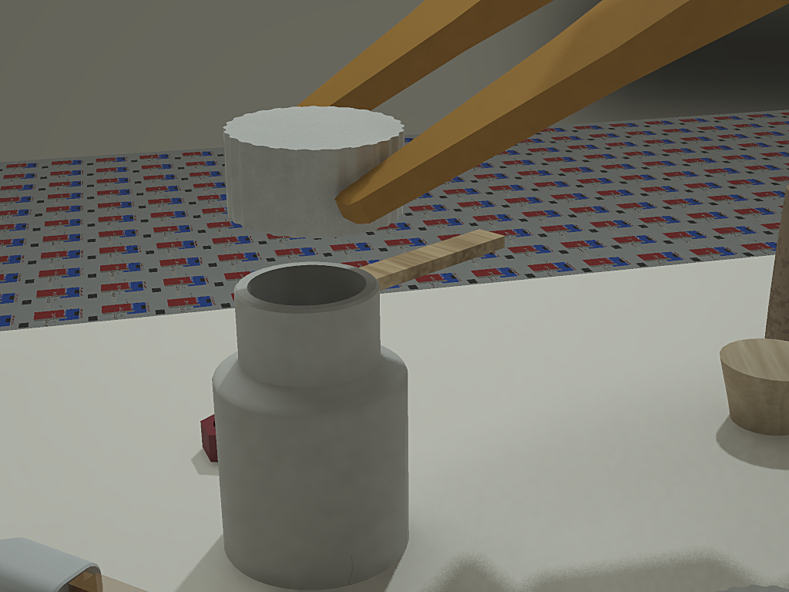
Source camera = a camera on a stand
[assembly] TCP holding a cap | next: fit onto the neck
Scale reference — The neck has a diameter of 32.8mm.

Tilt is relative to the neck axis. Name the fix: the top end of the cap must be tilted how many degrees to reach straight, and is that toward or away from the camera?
2 degrees away from the camera

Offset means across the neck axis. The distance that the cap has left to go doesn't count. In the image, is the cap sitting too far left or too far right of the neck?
Right

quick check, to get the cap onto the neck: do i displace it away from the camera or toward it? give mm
away from the camera, 6.3 mm

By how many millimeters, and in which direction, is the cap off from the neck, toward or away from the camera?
6.3 mm toward the camera
